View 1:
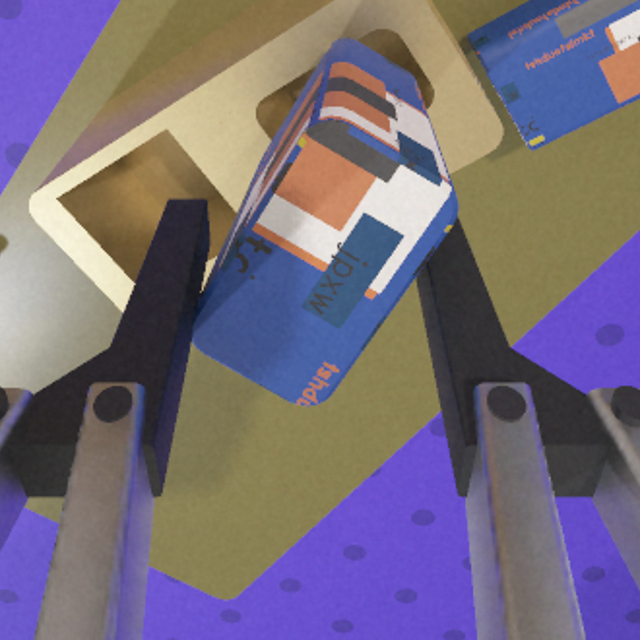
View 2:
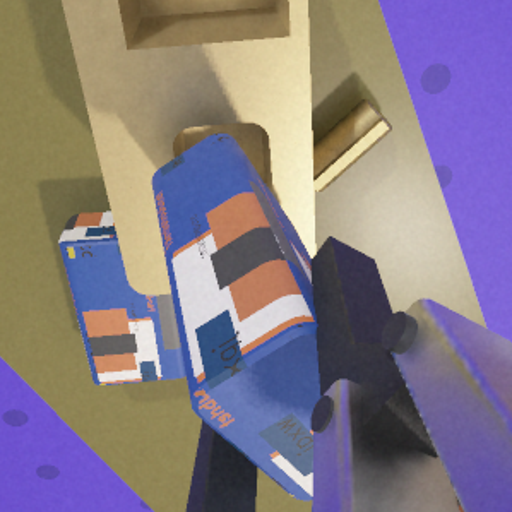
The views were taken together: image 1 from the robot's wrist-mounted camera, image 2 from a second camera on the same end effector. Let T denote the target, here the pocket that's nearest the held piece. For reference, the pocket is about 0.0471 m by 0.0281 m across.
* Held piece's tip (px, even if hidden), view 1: [337, 126]
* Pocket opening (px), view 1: [344, 105]
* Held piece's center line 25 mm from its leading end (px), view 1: [333, 157]
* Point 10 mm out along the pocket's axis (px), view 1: [344, 120]
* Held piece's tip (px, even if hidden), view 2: [227, 207]
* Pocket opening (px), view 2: [227, 197]
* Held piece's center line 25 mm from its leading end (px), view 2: [246, 258]
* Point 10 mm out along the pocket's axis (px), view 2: [228, 213]
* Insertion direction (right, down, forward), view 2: [-0.11, -0.50, 0.86]
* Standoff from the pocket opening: 11.0 mm
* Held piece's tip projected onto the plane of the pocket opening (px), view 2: [226, 190]
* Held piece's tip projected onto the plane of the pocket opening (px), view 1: [337, 109]
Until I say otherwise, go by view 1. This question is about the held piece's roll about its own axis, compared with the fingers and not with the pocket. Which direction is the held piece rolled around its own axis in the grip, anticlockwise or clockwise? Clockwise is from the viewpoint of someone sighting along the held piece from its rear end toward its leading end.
Clockwise
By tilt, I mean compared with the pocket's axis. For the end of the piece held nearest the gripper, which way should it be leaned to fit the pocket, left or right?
right
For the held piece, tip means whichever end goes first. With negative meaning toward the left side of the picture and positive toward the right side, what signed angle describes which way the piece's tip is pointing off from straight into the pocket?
+2°
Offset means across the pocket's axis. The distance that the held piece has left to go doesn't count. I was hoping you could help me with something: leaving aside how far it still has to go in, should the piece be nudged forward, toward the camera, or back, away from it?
forward
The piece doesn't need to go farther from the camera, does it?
No, it doesn't.
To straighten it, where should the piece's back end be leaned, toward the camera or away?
It should be leaned away from the camera.
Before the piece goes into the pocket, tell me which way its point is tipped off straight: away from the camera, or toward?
Away
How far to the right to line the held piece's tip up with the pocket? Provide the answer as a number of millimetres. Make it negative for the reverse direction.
2.0
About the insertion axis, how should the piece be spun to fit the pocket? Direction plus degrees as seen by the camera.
CW 26°
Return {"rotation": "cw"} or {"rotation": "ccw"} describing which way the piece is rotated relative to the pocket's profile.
{"rotation": "ccw"}
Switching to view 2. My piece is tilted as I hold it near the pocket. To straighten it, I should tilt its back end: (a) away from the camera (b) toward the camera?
b
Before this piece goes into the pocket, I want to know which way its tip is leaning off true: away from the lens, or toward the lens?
Toward the lens
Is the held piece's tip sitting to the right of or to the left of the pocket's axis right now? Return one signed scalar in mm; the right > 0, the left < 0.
-0.2
